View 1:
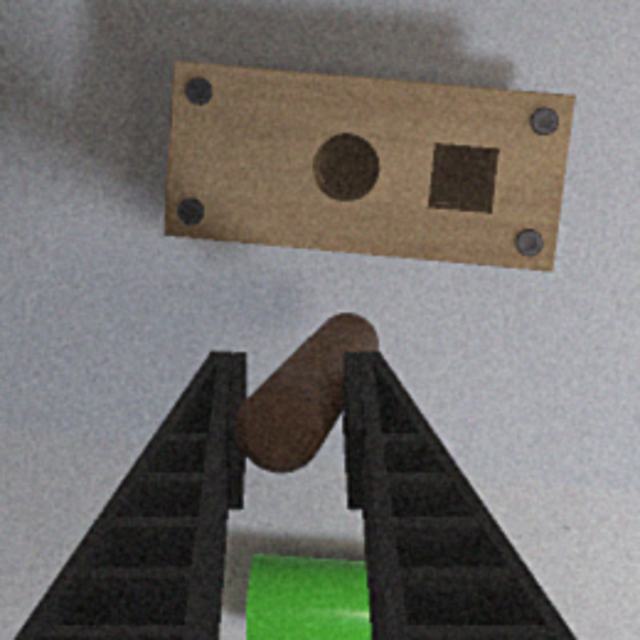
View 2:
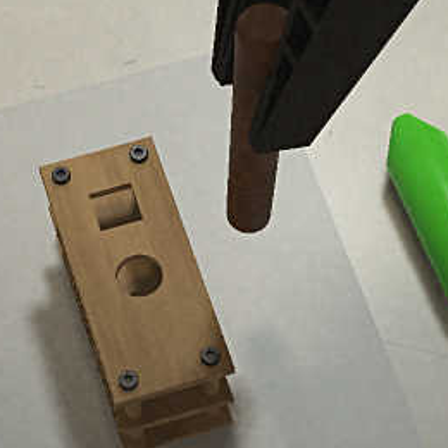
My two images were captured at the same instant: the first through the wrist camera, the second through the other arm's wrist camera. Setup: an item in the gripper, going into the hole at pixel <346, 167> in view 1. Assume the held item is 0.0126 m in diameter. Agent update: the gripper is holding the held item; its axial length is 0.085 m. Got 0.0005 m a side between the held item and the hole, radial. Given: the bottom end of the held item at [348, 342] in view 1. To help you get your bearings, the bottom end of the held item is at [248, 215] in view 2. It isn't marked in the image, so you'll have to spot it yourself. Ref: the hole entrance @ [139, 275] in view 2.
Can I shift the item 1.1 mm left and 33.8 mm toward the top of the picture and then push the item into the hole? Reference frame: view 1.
Not yet. Tilt the item's tail end 5° right, pivoting on its leading end. Then make that move, and slide it straight in.
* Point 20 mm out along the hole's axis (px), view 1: [342, 172]
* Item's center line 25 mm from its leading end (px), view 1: [332, 362]
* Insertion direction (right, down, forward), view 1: [0.07, -0.22, 0.97]
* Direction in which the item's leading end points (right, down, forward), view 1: [0.15, -0.20, 0.97]
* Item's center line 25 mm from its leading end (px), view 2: [252, 170]
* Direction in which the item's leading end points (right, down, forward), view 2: [-0.02, 0.21, 0.98]
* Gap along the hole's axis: 8.4 mm
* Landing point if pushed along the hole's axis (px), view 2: [247, 231]
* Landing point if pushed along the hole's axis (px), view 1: [349, 336]
